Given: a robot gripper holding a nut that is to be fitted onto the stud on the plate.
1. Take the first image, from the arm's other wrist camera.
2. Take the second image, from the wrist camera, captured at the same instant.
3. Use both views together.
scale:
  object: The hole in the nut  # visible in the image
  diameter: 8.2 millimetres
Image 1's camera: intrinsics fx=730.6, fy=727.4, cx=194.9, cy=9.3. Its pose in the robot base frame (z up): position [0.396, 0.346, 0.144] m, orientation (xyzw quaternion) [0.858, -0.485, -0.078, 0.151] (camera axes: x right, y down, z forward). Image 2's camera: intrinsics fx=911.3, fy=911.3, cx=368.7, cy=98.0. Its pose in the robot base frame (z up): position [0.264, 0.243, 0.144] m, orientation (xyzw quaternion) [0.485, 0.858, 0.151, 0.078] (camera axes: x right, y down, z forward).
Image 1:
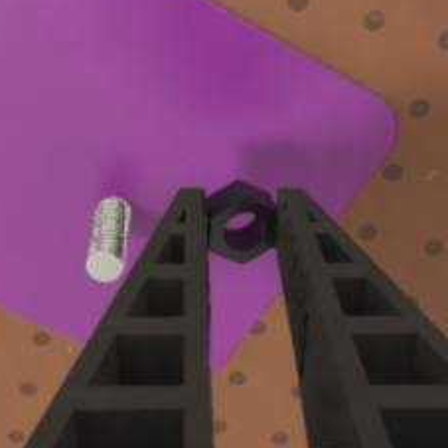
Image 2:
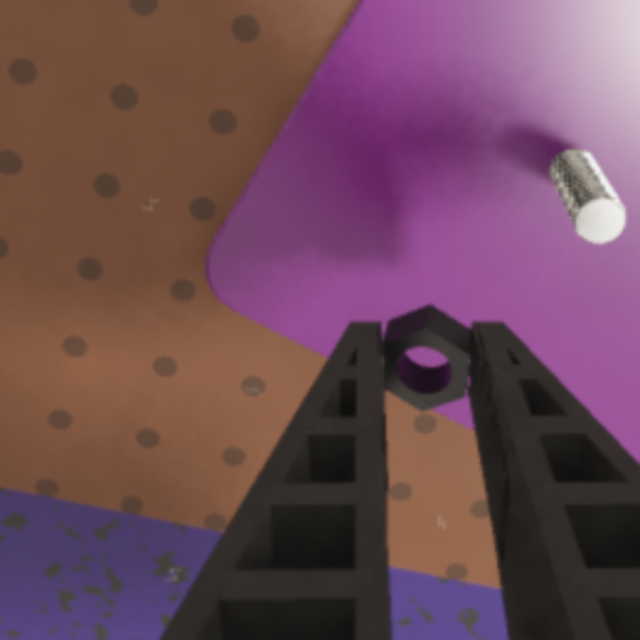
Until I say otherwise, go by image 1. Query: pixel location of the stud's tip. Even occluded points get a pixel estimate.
(104, 267)
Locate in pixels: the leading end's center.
(235, 211)
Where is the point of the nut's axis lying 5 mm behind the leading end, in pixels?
(242, 226)
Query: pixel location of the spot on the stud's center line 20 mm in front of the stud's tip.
(93, 340)
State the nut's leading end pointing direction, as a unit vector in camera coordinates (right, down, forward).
[-0.19, -0.32, 0.93]
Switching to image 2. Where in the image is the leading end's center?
(428, 344)
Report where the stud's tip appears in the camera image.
(600, 221)
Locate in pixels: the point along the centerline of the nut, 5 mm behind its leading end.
(425, 363)
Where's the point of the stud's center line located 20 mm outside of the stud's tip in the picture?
(638, 290)
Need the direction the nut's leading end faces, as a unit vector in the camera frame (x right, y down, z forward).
[0.16, -0.34, 0.93]
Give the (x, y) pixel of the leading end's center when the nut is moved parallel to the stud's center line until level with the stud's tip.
(426, 322)
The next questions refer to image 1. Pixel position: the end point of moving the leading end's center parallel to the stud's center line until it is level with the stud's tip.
(233, 193)
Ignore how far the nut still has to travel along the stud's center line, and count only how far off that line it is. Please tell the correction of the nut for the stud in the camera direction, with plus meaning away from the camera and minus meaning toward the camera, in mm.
+18.9 mm
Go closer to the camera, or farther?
Farther.
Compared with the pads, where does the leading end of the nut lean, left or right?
Left
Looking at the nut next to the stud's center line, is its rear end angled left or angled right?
Right
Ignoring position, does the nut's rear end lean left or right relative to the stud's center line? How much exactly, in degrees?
Right, 10 degrees
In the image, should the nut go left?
Yes
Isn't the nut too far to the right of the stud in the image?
Yes
